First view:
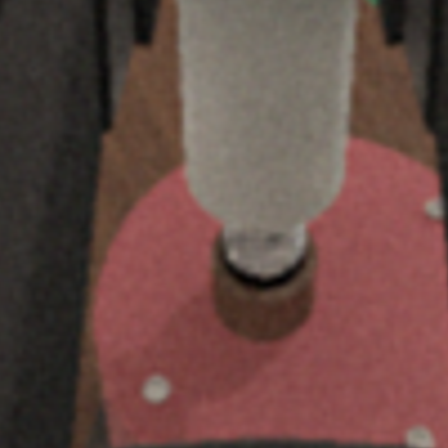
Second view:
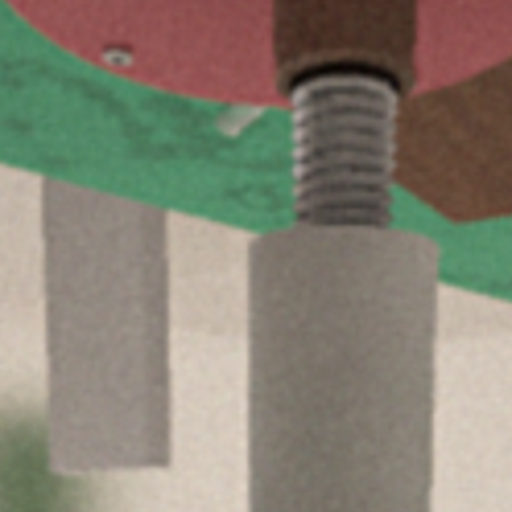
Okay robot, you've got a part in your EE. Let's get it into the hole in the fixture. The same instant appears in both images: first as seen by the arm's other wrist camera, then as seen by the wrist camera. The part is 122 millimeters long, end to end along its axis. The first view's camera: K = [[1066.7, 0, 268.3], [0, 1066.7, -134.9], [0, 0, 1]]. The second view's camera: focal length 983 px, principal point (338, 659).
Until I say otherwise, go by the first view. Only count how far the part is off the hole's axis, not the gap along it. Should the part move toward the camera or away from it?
toward
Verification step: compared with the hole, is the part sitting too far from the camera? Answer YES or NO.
YES
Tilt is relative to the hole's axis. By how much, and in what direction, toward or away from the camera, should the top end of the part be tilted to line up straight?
2° toward the camera
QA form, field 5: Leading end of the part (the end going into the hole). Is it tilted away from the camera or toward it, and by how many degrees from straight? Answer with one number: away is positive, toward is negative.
-2°
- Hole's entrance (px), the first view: (264, 252)
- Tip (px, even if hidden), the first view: (264, 242)
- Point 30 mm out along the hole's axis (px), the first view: (264, 151)
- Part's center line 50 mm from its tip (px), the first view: (266, 55)
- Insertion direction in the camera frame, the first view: [0.00, 0.82, 0.58]
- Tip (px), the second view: (344, 95)
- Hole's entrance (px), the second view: (344, 86)
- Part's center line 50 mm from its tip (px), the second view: (341, 433)
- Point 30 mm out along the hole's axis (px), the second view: (343, 295)
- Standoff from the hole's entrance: 0 mm
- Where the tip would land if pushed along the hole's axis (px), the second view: (344, 92)
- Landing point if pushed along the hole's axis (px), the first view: (264, 243)
